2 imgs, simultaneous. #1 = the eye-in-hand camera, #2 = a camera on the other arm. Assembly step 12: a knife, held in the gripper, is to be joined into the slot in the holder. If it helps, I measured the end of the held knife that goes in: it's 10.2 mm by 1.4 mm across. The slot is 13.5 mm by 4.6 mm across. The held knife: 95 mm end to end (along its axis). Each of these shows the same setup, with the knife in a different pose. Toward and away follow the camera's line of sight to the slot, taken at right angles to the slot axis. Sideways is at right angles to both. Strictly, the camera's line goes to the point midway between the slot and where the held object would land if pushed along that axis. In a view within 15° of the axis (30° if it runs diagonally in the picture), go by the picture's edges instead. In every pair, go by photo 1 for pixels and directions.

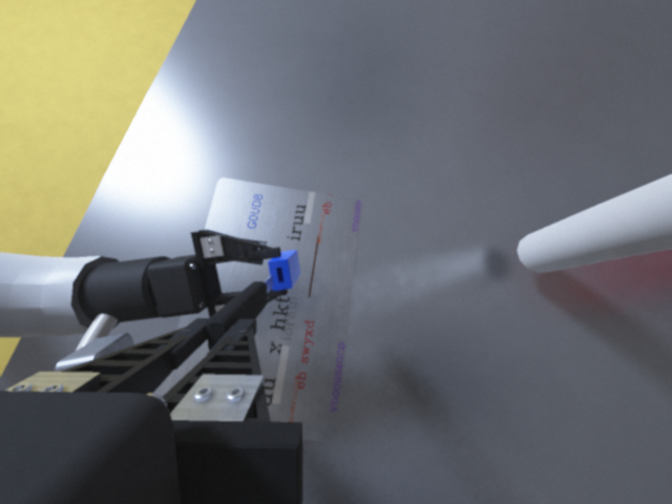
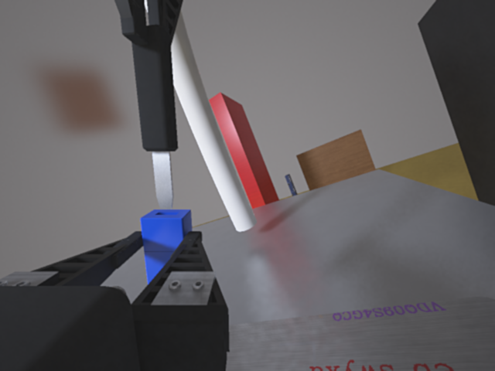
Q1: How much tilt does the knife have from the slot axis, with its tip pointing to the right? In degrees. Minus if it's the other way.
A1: 0
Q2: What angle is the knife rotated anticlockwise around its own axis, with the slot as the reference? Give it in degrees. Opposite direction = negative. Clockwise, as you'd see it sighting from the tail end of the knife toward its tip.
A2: -8
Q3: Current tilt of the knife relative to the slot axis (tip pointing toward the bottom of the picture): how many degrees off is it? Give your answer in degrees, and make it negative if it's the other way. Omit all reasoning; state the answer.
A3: 0
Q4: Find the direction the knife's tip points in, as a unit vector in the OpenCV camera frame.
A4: [0.00, -0.16, 0.99]

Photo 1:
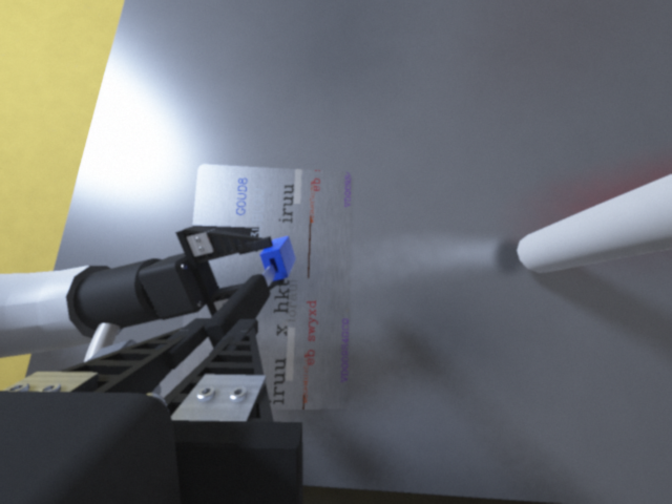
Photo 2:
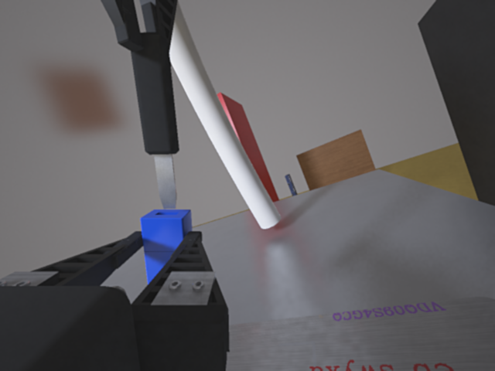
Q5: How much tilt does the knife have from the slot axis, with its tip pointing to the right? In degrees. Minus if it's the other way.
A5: +2
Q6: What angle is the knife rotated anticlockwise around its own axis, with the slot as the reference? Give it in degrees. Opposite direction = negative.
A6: +1
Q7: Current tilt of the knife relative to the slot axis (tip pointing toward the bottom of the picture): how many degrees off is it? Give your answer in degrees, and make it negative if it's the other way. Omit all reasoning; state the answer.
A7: +1
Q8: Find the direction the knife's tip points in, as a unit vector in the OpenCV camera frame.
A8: [0.01, -0.26, 0.97]

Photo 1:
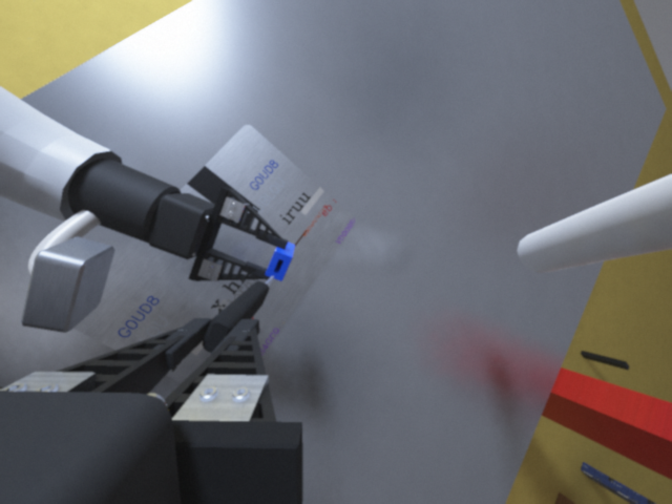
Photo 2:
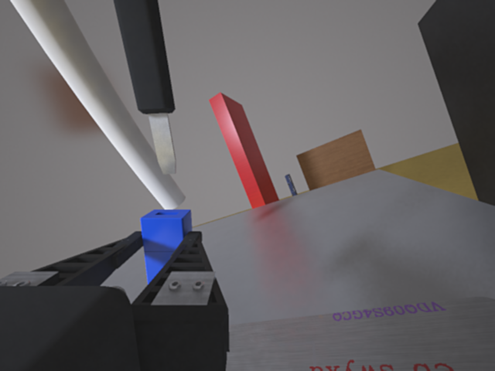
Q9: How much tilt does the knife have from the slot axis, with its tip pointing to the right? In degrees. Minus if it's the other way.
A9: +8
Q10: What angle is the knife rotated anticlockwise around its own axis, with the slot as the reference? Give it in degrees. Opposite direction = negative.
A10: -1
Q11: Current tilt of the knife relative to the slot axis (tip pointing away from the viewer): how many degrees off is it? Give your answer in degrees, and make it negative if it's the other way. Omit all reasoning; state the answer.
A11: +3
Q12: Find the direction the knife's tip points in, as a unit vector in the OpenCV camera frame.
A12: [0.00, -0.16, 0.99]

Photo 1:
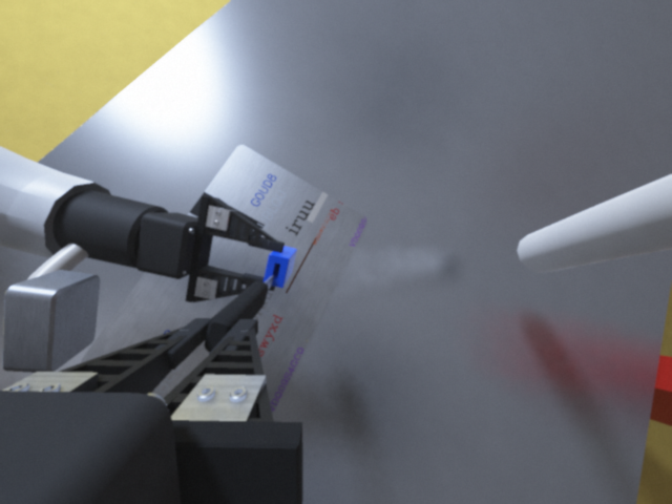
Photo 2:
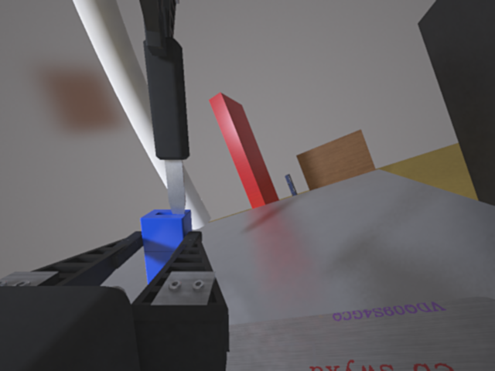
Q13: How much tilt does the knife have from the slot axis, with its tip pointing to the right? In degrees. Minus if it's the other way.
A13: +2
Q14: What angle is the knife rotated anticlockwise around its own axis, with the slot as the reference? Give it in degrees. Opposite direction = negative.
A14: -2
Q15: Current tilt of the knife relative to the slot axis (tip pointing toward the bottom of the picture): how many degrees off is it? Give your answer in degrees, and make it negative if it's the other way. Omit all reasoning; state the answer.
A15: +1
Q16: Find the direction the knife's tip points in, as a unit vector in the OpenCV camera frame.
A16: [0.00, -0.16, 0.99]
